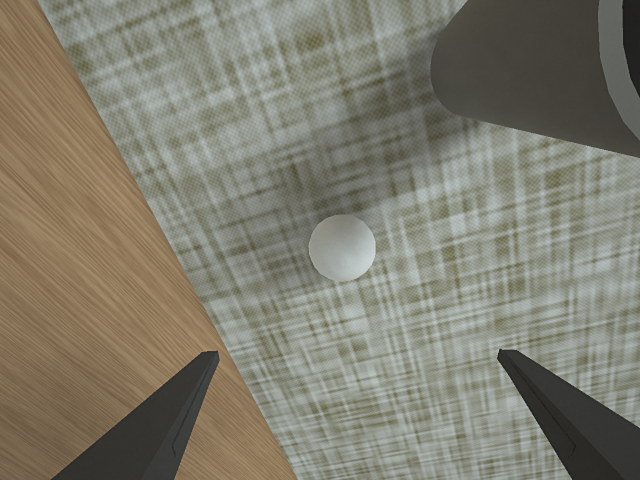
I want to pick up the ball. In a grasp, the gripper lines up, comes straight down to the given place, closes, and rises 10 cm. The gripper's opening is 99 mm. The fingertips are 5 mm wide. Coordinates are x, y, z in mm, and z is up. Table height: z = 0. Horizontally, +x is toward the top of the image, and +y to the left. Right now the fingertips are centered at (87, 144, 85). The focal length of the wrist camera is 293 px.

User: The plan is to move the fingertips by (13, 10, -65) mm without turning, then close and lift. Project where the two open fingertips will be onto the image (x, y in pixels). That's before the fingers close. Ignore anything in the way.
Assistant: (238, 249) and (419, 246)

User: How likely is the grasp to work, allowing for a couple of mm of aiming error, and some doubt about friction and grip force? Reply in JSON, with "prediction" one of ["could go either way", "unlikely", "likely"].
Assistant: {"prediction": "likely"}

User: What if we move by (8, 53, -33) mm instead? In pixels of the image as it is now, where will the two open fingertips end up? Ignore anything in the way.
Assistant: (125, 286) and (343, 283)

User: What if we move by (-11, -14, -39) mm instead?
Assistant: (277, 313) and (478, 311)

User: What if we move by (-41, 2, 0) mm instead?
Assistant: (226, 431) and (469, 432)

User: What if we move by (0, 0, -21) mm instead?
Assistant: (235, 319) and (471, 317)
